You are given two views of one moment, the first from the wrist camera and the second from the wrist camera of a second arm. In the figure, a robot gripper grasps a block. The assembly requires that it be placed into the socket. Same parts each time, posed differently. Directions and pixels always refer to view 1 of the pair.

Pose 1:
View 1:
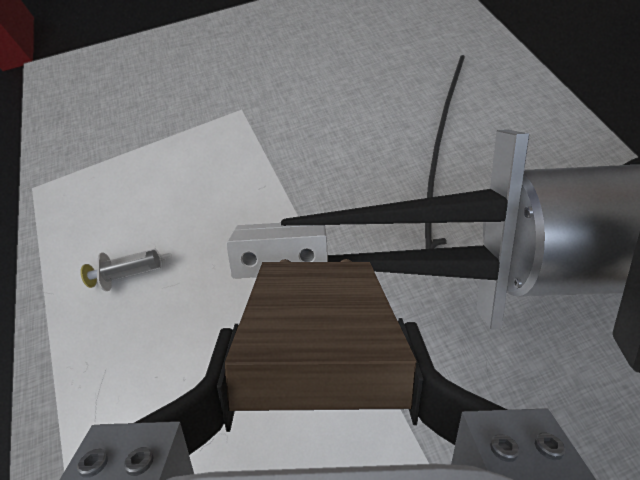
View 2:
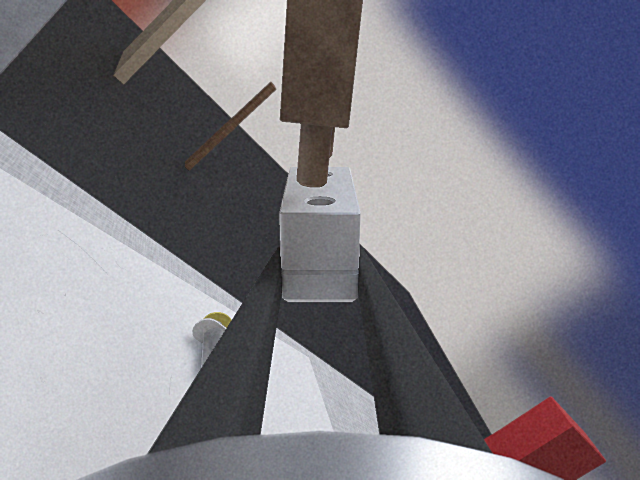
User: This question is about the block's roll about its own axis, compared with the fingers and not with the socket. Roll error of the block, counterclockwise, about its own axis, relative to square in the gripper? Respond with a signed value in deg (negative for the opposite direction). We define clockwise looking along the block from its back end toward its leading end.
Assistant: -2
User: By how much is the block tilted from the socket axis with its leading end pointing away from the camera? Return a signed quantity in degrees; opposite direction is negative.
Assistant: +5
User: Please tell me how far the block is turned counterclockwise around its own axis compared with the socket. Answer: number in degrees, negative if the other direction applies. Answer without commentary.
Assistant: -4
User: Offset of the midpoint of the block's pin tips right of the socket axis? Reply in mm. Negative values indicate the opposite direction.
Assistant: +17.0
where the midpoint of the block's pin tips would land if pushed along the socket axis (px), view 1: (315, 257)
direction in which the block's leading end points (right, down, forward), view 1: [-0.03, -0.27, 0.96]

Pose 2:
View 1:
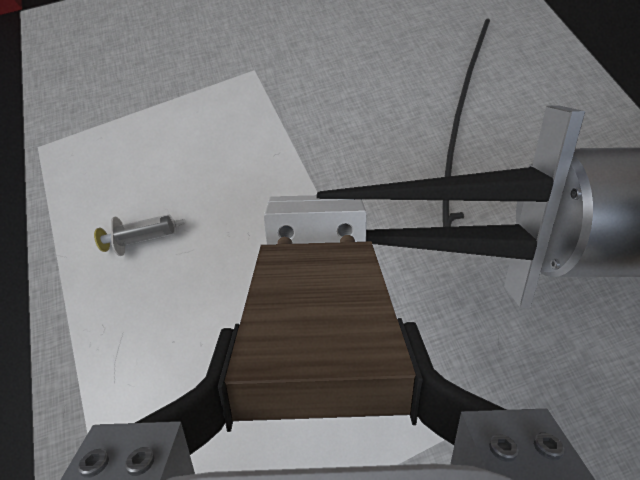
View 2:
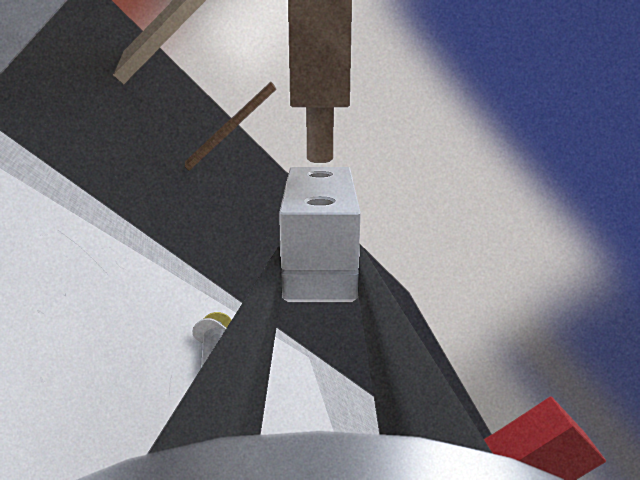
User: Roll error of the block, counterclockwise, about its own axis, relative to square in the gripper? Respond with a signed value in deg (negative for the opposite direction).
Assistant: 0
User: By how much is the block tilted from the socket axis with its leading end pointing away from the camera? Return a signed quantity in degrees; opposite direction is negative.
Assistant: 0
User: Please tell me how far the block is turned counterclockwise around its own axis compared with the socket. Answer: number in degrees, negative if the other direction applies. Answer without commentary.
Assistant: 0
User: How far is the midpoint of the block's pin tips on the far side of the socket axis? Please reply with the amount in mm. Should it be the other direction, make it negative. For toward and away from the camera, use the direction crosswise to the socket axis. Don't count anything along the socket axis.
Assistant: 0.0
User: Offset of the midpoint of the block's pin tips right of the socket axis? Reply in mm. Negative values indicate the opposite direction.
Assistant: 0.0
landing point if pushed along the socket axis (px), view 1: (315, 231)
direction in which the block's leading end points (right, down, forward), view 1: [-0.02, -0.44, 0.90]

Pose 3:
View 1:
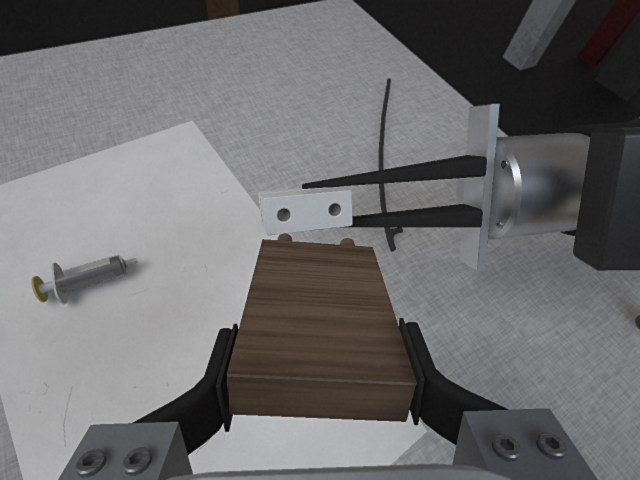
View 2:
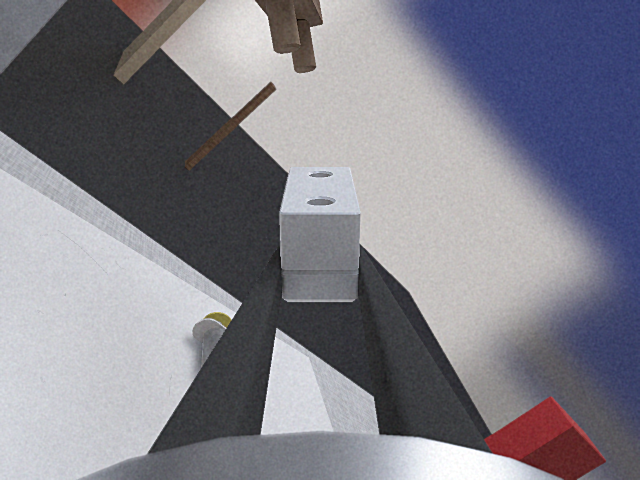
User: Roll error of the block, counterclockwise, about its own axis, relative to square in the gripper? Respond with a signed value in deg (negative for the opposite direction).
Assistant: -6
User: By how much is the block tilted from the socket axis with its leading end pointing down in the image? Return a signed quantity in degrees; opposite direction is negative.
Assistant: -10
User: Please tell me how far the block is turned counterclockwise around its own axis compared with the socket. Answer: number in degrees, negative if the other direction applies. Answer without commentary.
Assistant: -6
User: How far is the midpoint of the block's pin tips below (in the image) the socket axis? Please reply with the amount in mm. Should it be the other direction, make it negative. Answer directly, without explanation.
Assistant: +6.1
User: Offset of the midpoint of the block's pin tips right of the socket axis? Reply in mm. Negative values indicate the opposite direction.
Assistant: -5.1
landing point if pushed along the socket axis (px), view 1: (300, 225)
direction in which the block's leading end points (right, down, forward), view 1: [-0.02, -0.44, 0.90]

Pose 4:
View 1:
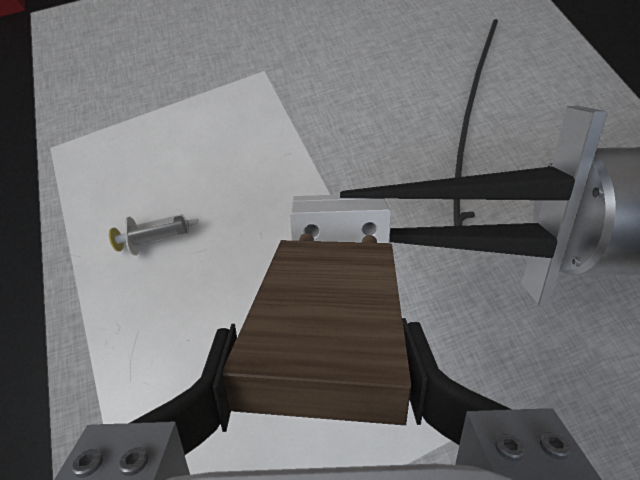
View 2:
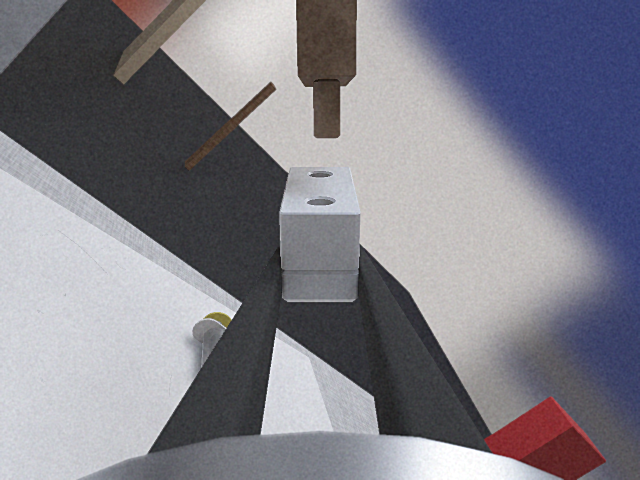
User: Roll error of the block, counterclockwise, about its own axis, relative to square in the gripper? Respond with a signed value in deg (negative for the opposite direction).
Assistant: 0
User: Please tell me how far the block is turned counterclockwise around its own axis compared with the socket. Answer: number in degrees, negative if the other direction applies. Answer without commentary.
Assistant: 0
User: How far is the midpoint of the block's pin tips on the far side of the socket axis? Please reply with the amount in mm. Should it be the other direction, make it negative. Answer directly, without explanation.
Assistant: -2.0
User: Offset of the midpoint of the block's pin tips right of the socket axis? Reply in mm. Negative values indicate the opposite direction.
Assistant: -1.9
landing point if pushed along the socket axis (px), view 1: (335, 227)
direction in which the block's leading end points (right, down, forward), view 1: [0.11, -0.45, 0.88]

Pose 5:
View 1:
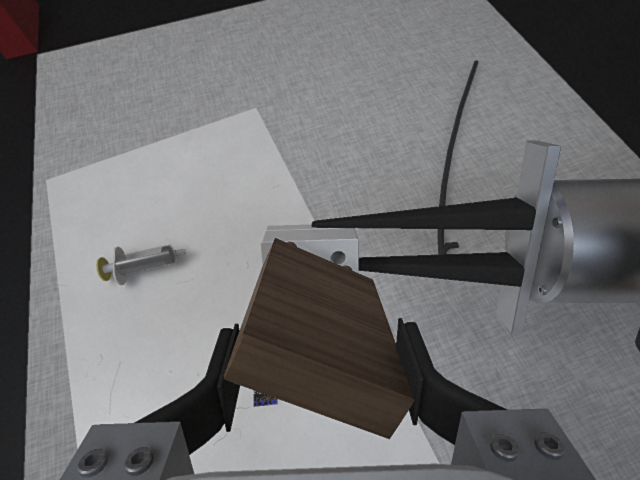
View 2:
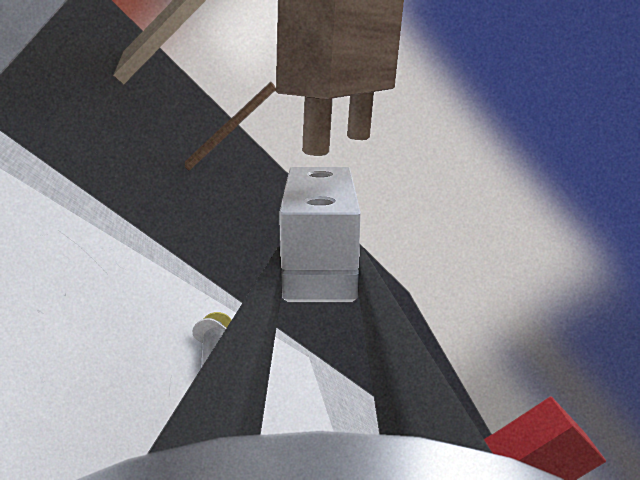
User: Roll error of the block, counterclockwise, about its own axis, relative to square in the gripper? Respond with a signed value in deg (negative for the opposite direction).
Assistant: -26
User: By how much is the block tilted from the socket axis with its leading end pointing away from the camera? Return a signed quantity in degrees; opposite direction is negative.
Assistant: +3
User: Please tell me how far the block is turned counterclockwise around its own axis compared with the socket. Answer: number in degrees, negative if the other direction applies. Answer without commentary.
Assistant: -26
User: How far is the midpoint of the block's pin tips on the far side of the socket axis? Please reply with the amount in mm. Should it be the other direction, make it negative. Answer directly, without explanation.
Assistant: -4.9
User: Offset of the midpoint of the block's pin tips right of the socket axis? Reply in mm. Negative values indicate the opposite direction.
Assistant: +3.4
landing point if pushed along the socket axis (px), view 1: (317, 249)
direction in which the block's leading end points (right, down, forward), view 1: [-0.01, -0.31, 0.95]

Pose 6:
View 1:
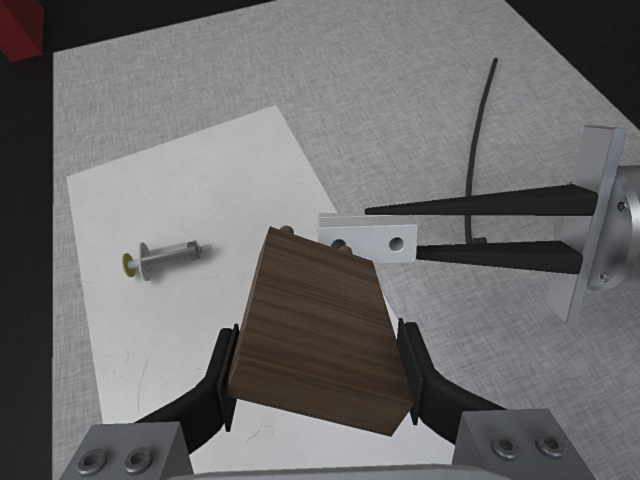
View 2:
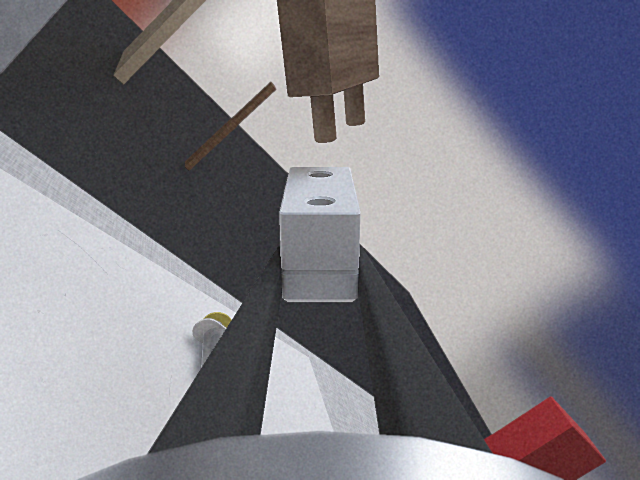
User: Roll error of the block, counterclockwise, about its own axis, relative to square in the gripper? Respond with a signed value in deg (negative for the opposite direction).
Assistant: -23
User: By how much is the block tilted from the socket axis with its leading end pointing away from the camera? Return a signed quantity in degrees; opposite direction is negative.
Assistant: -5
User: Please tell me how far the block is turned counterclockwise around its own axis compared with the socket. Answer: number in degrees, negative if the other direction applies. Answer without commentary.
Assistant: -23
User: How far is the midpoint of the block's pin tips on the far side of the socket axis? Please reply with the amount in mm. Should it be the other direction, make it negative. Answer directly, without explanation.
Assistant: -11.4
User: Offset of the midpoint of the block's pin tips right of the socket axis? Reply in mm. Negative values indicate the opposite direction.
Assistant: -22.0
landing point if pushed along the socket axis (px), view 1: (315, 233)
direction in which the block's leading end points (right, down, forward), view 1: [-0.02, -0.44, 0.90]
